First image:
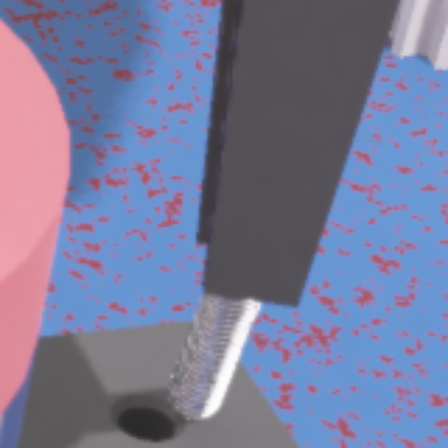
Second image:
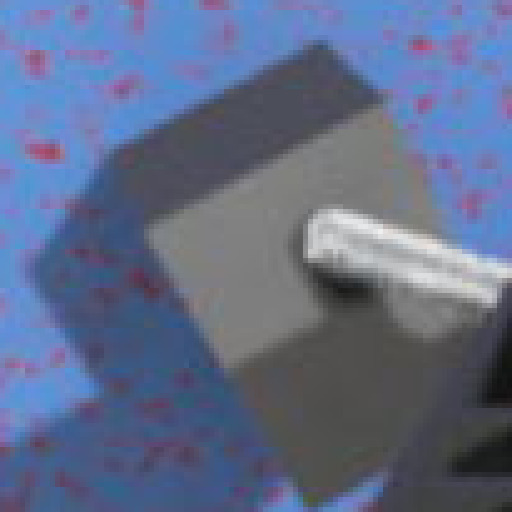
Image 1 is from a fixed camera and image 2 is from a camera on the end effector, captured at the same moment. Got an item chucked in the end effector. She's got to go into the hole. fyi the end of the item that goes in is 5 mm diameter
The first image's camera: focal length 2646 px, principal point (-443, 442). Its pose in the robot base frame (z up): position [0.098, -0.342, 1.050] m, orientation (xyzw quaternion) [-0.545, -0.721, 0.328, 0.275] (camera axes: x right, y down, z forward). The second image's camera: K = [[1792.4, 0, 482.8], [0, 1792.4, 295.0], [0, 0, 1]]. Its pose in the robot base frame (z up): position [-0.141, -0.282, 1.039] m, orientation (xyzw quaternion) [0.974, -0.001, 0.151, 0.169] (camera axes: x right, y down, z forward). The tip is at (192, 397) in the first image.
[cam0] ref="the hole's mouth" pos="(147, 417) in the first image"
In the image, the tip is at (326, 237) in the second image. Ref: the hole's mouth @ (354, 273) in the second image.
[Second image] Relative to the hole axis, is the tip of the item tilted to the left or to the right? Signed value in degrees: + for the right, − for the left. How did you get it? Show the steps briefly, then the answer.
Tip at (326, 237)
10 mm back along its center line: (406, 264)
If it were straight, that would be at (353, 275)
The difference has a component of 57.2 px to the right
At about 12.15 px/mm, that's 57.2 / 12.15 = 4.7 mm
Its tail end leans asin(4.7 / 10) = 28° that way, so its tip points to the left
=> -28
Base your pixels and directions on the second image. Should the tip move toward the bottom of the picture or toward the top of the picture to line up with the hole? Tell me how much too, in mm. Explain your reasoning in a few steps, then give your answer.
Tip at (326, 237), hole at (354, 273)
Gap along the axis ≈ 1.2 mm
Pushed straight in, it lands at (323, 233)
Its miss has a component of 43.0 px toward the top of the picture
Scale that way ≈ 11.03 px/mm
Offset = 43.0 / 11.03 = 3.9 mm
=> down, 3.9 mm
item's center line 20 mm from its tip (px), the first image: (229, 304)
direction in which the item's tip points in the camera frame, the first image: [0.06, 0.39, 0.92]
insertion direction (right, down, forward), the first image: [-0.04, 0.77, 0.63]
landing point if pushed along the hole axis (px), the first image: (190, 407)
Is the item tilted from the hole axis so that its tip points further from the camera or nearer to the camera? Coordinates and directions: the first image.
further
